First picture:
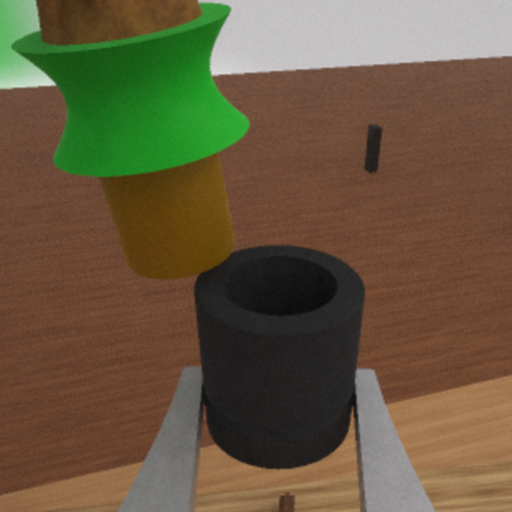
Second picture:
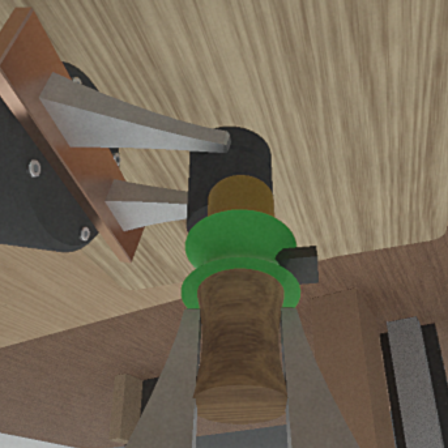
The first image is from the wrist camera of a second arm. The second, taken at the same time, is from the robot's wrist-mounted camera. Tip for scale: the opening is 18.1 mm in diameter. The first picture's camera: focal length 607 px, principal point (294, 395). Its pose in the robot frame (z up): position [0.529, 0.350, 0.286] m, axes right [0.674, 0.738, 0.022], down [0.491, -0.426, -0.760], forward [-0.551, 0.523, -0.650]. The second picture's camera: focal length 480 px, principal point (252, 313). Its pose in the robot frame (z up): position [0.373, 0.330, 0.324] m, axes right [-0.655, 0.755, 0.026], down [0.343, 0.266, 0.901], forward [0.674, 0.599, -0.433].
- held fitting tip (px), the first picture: (181, 252)
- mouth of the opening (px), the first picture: (280, 283)
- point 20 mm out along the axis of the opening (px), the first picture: (281, 154)
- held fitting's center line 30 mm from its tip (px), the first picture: (127, 41)
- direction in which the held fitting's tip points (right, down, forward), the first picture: [0.11, 0.75, 0.65]
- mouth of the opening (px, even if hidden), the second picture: (230, 229)
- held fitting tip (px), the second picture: (241, 199)
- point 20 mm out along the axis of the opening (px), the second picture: (230, 287)
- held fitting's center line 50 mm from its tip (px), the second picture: (240, 365)
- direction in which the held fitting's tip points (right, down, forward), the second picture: [-0.01, -0.83, 0.55]
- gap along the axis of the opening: 2 mm
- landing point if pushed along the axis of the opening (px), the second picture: (241, 193)
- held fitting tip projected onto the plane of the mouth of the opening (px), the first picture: (183, 264)
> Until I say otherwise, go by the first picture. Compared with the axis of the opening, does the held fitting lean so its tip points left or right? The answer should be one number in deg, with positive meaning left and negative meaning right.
-7.8
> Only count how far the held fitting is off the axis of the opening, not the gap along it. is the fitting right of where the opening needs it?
no
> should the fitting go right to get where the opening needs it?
yes
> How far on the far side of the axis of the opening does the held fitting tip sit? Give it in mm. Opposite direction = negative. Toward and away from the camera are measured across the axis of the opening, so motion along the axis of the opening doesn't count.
7
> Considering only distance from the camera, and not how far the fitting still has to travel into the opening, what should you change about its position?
Move it closer to the camera
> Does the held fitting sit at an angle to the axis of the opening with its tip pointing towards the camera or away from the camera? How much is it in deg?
towards, 1.3°
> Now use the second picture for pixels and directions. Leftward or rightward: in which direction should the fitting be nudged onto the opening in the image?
Leftward
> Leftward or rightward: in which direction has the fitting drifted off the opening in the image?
Rightward
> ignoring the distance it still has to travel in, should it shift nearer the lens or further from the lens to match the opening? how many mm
further from the lens, 17 mm
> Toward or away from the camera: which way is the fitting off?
Toward the camera
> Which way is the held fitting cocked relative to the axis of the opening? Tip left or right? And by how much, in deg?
right, 0.7°
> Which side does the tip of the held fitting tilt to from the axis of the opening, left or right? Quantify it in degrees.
right, 0.7°
